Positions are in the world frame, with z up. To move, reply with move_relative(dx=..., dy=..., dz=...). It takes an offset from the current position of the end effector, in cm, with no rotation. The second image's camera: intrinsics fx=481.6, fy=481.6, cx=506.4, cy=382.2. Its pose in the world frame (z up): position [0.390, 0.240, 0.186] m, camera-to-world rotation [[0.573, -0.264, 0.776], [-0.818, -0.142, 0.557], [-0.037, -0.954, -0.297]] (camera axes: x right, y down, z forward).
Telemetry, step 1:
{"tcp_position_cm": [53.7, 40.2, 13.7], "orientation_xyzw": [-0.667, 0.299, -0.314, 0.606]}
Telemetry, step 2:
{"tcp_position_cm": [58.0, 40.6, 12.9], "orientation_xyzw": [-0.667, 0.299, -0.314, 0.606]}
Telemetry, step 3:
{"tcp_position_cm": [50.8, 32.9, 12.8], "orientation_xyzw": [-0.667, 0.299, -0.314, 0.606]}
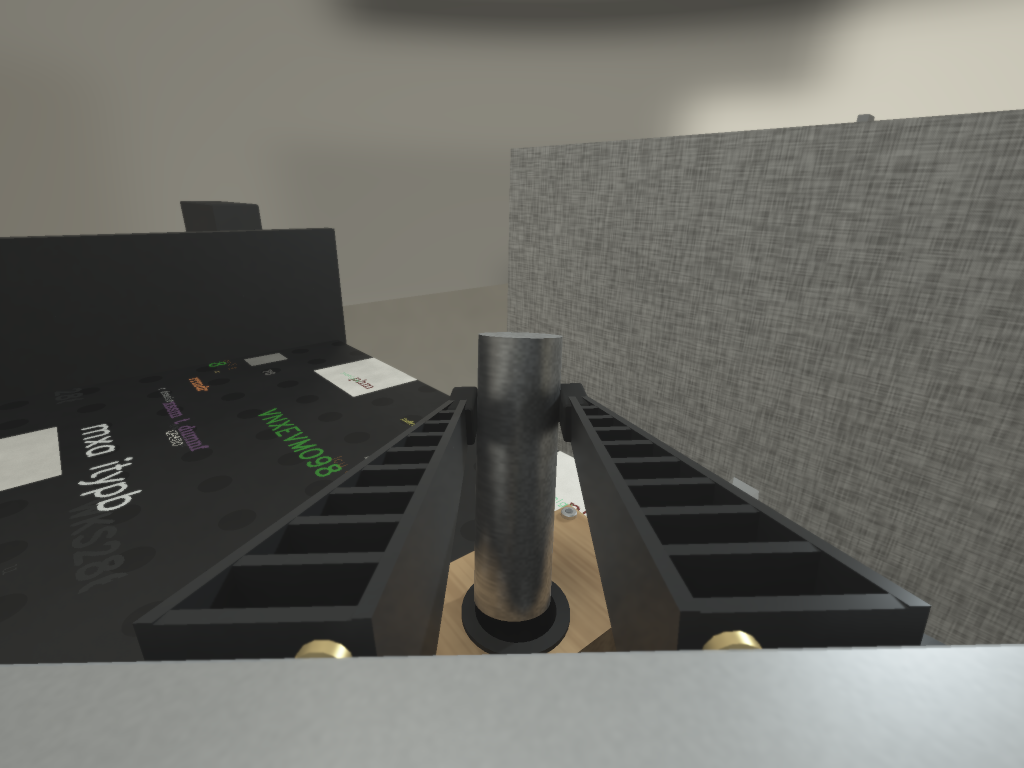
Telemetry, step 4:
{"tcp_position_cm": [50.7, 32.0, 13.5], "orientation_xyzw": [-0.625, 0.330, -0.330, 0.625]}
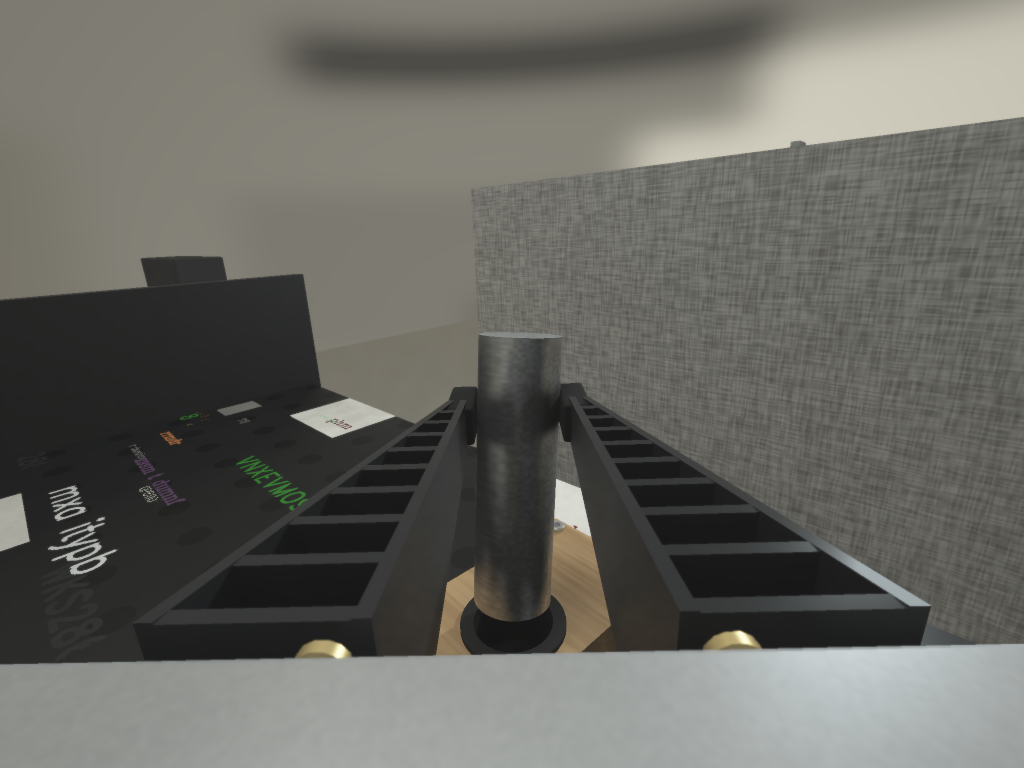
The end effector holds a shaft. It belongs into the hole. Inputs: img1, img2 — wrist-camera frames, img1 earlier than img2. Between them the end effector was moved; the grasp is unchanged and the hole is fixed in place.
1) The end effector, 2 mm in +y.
move_relative(dx=0.0, dy=0.2, dz=0.0)

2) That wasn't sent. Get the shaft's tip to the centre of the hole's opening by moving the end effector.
move_relative(dx=0.0, dy=0.0, dz=-0.9)

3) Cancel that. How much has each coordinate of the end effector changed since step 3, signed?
[-0.1, -0.9, 0.7]

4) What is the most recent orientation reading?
[-0.625, 0.330, -0.330, 0.625]
